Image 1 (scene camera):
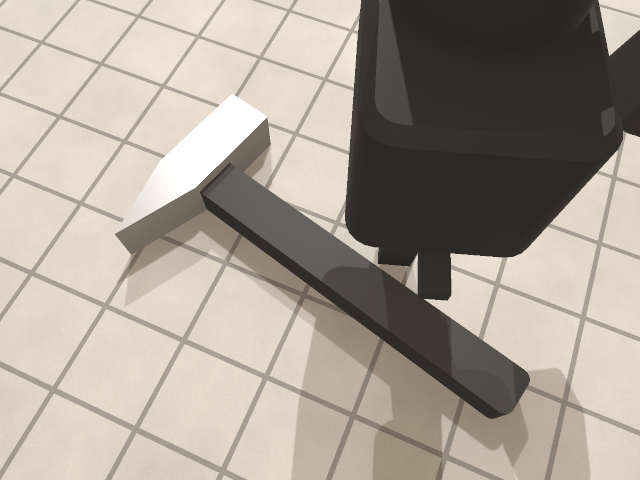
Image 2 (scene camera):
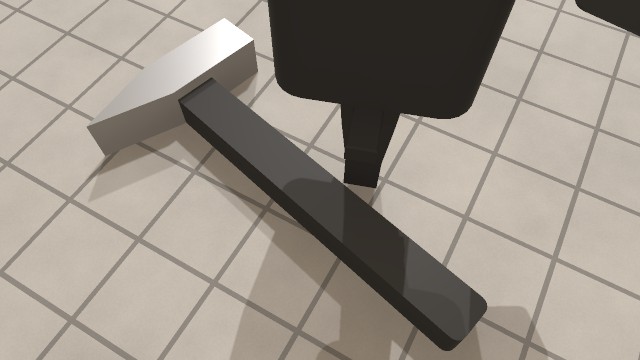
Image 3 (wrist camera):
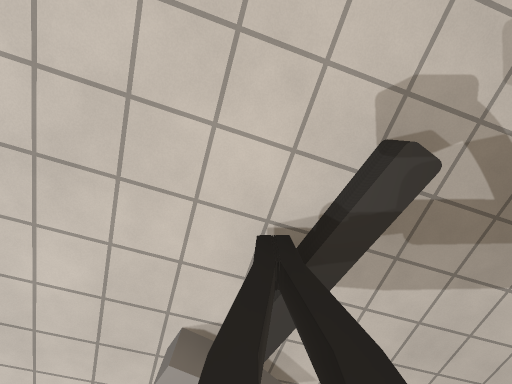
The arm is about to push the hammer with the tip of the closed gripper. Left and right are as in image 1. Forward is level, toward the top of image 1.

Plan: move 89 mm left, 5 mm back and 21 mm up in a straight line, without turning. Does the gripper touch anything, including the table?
Yes.
